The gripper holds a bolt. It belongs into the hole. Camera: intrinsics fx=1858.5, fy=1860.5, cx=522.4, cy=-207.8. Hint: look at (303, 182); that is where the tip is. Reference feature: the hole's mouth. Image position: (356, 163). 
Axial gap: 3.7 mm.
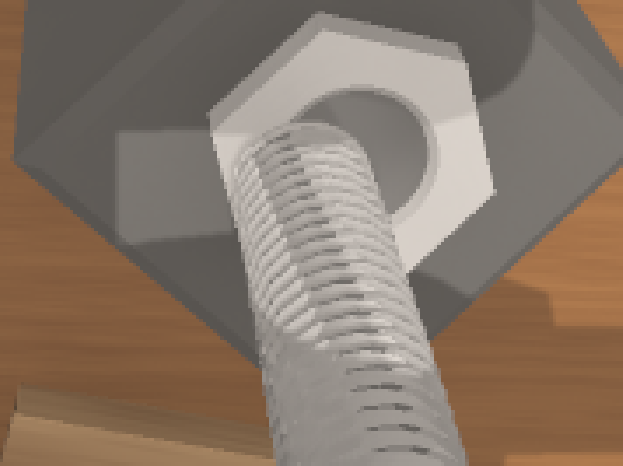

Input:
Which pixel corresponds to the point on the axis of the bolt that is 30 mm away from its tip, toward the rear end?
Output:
(350, 382)
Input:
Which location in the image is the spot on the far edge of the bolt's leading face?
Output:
(319, 240)
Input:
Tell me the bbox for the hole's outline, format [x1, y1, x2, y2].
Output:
[282, 95, 429, 231]
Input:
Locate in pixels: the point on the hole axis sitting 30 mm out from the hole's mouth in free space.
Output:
(414, 353)
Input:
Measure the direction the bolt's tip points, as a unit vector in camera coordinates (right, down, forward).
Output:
[-0.22, -0.26, 0.94]
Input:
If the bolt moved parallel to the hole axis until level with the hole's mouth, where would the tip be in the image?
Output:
(298, 162)
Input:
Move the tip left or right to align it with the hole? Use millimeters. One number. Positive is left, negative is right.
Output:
-4.7
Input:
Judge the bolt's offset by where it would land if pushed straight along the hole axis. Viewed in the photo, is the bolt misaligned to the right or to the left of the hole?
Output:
Left
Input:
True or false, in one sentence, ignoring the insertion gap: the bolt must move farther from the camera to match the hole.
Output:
True, it must move farther from the camera.
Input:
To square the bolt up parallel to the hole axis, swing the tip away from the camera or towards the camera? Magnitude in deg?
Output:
0.0°
